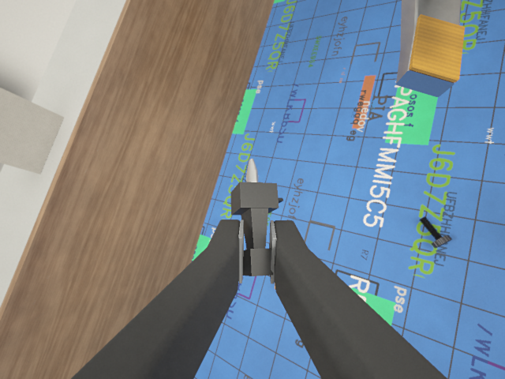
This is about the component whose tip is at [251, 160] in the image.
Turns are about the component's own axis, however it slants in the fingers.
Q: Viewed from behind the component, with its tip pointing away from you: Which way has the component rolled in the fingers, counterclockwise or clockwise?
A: Clockwise
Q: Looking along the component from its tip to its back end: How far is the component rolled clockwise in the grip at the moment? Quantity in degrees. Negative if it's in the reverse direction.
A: -16
